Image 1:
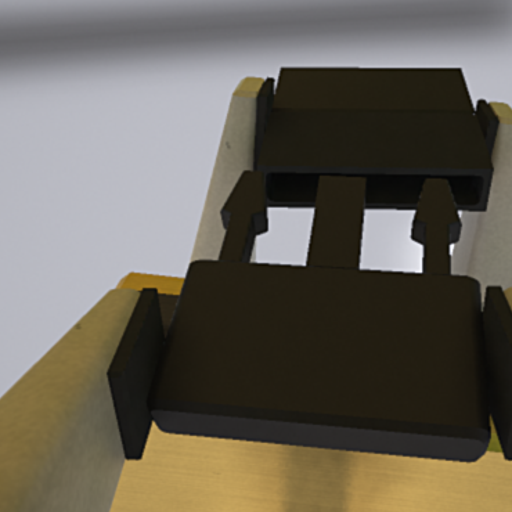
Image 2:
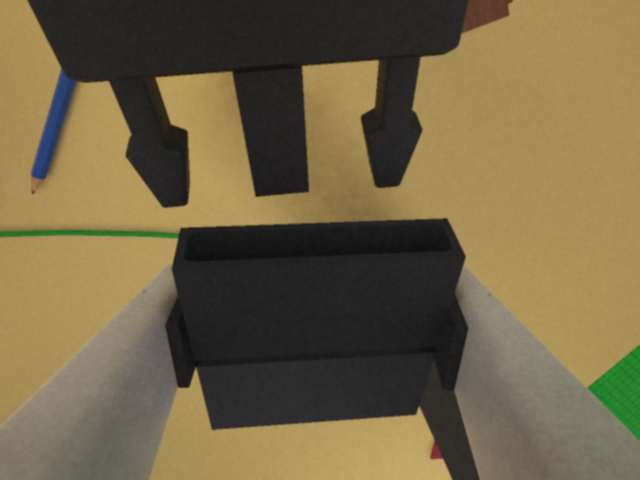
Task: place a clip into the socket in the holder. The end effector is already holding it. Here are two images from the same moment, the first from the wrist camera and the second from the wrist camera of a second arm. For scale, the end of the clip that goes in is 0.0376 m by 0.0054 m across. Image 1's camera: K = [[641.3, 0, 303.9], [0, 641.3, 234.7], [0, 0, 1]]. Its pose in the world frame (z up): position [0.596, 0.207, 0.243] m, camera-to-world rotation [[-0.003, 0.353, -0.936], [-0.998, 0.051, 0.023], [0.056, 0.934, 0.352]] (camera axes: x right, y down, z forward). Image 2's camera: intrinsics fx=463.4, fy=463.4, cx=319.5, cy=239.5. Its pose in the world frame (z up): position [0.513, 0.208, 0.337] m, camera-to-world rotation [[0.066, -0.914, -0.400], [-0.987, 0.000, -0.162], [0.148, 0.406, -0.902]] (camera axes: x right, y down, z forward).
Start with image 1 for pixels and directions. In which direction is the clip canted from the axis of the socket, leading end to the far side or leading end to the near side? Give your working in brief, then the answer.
If it were straight, the clip would be seen about 33° from end-on
It's seen about 44° from end-on
Its back end leans 44 - 33 = 11° to the far side, so its leading end points to the near side
So: near side

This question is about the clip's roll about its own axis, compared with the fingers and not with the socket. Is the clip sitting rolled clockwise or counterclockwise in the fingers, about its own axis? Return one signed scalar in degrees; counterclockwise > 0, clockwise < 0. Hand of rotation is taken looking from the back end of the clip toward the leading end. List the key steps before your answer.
Across its leading end, its midline runs from (243, 182) to (446, 191)
Square in the fingers, that would run from (243, 179) to (446, 193)
So it's rolled about 2° counterclockwise
So: 2

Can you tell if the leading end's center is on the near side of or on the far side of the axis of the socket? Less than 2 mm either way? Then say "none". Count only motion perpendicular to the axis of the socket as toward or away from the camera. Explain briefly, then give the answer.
Image 1: leading end at (343, 186), socket at (373, 188)
Image 2: leading end at (281, 183), socket at (319, 241)
Let g be the gap along the axis, d the offset away from image 1's camera, and s the offset to the right in image 1
s ≈ -5.1 mm
In image 1 it looks -0.6 mm out along the axis: 0.55 g + 0.84 d + 0.03 s = -0.6
In image 2 it looks 8.1 mm out along the axis: 0.76 g - 0.64 d + 0.1 s = 8.1
Solving: g = 7.0 mm, d = -5.1 mm
So: near side

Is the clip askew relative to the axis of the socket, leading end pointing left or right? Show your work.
Leading end at (343, 186)
30 mm back along its center line: (324, 339)
If it were straight, that would be at (339, 312)
The difference has a component of 16.2 px left
At about 7.57 px/mm, that's 16.2 / 7.57 = 2.1 mm
Its back end leans asin(2.1 / 30) = 4° that way, so its leading end points right
So: right

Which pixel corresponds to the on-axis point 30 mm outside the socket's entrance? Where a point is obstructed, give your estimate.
(377, 304)

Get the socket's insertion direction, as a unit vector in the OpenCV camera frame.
[0.07, -0.60, 0.79]

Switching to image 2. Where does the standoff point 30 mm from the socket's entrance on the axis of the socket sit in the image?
(327, 24)

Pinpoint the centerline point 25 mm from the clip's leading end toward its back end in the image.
(260, 6)

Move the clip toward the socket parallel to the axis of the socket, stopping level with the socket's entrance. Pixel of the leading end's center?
(282, 222)

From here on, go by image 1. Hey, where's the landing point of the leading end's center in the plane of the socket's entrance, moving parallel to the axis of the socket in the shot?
(343, 164)
